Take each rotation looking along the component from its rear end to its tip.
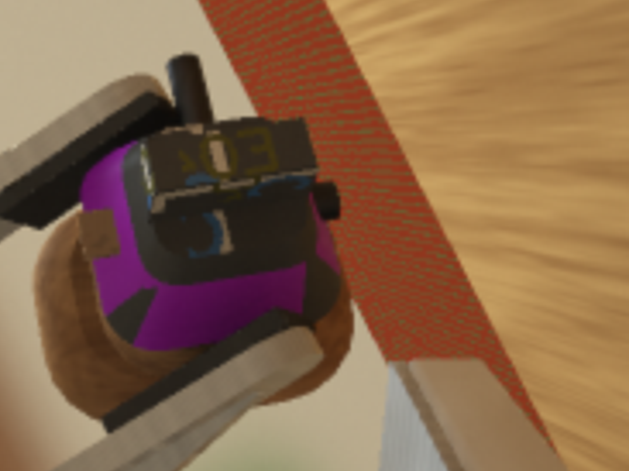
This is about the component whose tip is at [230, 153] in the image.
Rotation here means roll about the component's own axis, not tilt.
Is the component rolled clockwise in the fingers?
no
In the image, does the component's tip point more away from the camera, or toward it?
toward
